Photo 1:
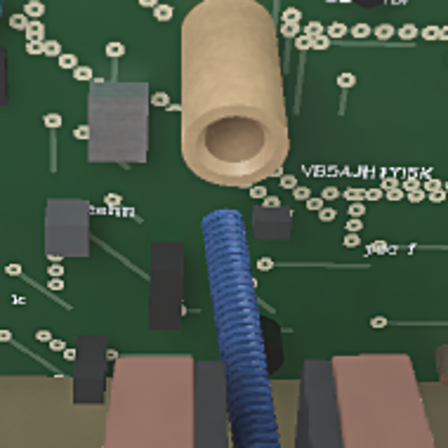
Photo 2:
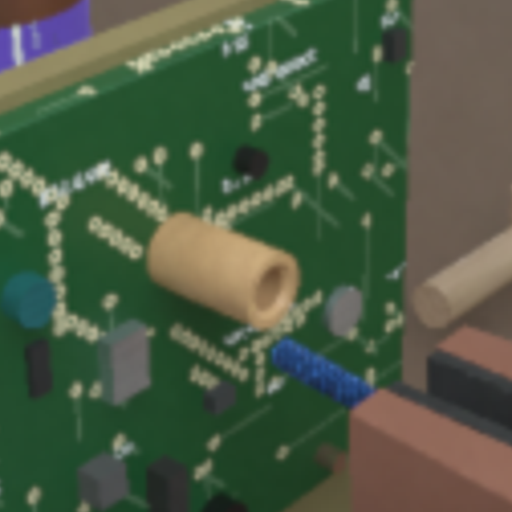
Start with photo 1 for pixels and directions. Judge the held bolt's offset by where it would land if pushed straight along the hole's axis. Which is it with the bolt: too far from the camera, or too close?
Too far from the camera, 7 mm.

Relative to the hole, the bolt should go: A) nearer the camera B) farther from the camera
A

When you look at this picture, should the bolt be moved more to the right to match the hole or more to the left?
right

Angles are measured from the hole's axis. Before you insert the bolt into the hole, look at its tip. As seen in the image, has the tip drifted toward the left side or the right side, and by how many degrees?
The left side, 5.2 degrees

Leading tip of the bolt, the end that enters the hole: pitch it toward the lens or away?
Away

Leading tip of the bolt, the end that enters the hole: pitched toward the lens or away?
Toward the lens

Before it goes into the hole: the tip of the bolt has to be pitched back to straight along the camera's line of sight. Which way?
Away from the lens
